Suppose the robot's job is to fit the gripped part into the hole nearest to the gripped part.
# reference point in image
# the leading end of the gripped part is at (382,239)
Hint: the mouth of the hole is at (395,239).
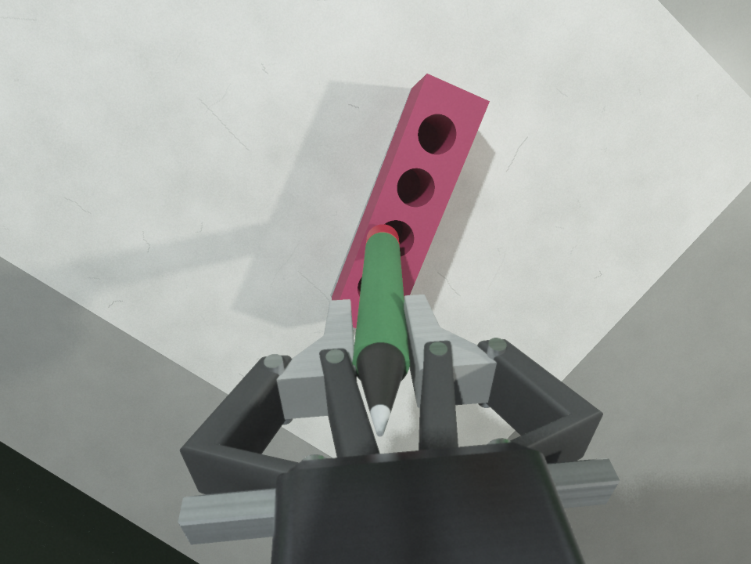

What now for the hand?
Tilt the gripped part's rear end 6° right and 9° toward the top of the picture, pivoting on its leading end. Move the gripped part 6 mm right. Then guide it straight in.

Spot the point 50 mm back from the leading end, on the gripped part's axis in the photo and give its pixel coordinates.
(382,281)

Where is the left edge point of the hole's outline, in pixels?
(376,239)

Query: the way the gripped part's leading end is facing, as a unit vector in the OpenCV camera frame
[0.02, -0.38, 0.93]

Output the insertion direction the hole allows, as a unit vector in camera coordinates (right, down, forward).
[-0.09, -0.23, 0.97]

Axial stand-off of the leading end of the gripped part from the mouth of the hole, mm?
Hard to tell from nearly end-on: about 0 to 18 mm. A look from the side would help.

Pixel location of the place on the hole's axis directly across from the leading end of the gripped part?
(396,239)

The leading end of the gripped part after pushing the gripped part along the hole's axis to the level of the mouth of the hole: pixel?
(382,238)
